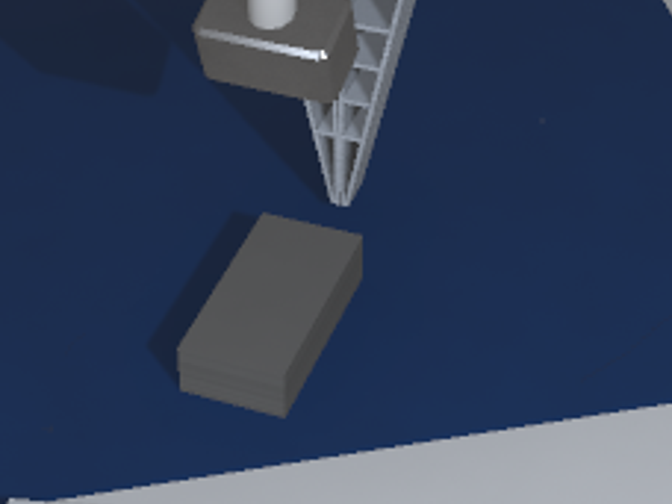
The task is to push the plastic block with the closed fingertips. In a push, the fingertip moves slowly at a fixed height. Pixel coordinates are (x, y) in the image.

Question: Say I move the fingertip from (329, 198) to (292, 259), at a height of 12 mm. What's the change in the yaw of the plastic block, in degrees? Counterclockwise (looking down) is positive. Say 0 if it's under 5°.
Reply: 0
